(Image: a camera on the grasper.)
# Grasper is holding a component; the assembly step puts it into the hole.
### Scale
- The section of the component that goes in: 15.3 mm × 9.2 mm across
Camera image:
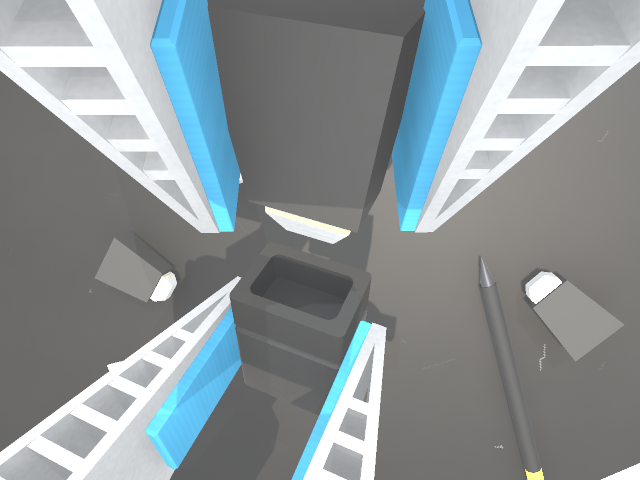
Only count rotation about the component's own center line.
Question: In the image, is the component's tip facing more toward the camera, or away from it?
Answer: Away

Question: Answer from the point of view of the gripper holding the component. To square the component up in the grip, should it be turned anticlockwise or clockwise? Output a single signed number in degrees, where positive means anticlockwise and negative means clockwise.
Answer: 23

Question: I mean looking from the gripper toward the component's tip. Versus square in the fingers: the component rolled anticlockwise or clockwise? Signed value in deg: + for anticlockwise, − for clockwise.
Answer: -23

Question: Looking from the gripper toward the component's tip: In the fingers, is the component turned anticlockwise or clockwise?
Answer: Clockwise
